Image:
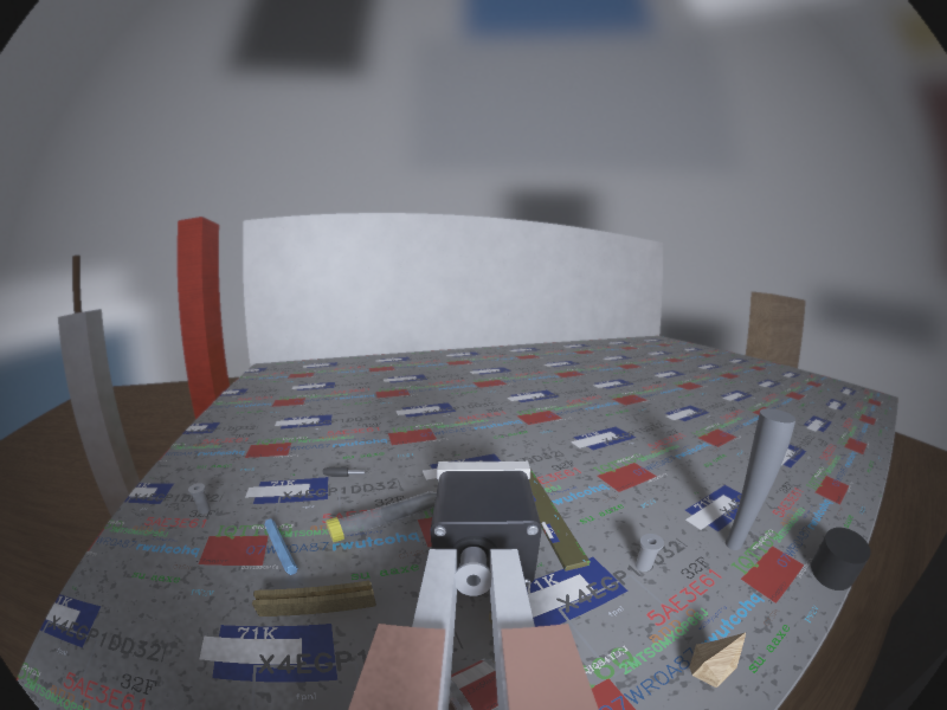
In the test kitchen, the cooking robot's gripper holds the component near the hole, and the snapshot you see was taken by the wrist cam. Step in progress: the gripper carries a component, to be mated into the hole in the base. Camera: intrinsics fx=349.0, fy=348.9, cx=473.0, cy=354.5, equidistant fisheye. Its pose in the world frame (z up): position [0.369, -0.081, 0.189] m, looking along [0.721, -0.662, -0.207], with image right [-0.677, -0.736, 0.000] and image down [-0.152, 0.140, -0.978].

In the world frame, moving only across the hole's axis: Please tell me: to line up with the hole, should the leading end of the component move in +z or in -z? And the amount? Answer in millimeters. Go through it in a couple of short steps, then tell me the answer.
Move right ≈ 0.5 mm, along [-0.68, -0.74, 0.00]
Move away from the camera ≈ 7.4 mm, along [0.00, 0.00, -1.00]
z: 0.5 × 0.0 + 7.4 × -1.0 = -7.4 mm
So: -z, 7.4 mm

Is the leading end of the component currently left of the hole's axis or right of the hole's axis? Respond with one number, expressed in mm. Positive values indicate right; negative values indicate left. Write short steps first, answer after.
Tip at (473, 557), hole at (474, 555)
Gap along the axis ≈ 8.7 mm
Pushed straight in, it lands at (473, 546)
Its miss has a component of 1.0 px left
Scale that way ≈ 1.86 px/mm
Offset = 1.0 / 1.86 = 0.5 mm
So: -0.5

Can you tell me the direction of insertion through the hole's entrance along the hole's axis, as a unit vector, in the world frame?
[0.74, -0.68, 0.00]

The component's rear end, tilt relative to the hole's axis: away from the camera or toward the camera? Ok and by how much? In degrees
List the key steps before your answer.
If it were straight, the component would be seen about 45° from end-on
It's seen about 27° from end-on
Its rear end leans 45 - 27 = 18° toward the camera, so its tip points away from the camera
So: Toward, 18 degrees

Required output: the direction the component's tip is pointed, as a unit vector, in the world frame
[0.70, -0.64, -0.31]

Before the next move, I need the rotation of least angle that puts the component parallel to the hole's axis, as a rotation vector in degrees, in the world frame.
[-12, -13, 0]

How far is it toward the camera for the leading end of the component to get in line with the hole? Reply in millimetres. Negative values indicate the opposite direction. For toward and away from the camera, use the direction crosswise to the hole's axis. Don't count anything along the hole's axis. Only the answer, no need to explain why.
-7.4

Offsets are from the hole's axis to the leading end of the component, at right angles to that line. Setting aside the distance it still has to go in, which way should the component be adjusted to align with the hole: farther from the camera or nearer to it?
Farther
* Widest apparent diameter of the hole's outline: 27 px
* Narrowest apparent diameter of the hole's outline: 18 px
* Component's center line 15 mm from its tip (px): (473, 571)
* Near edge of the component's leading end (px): (473, 546)
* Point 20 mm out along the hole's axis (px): (474, 582)
